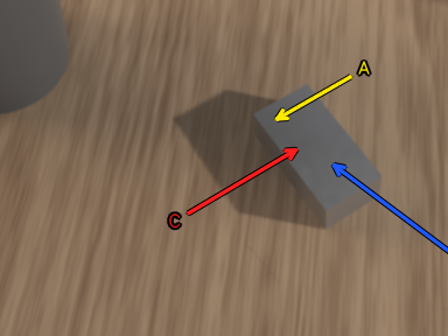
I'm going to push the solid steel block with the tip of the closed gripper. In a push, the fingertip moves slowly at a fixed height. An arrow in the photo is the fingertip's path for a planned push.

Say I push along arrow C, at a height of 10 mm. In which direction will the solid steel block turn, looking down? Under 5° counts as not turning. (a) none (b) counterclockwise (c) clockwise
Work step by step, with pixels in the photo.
The push goes from (188, 213) to (295, 149).
In the photo, it goes mostly right.
The center of mass is at (316, 155).
The push's line passes above the center of mass.
Pushing right, above the center of mass, turns it clockwise.
Answer: c
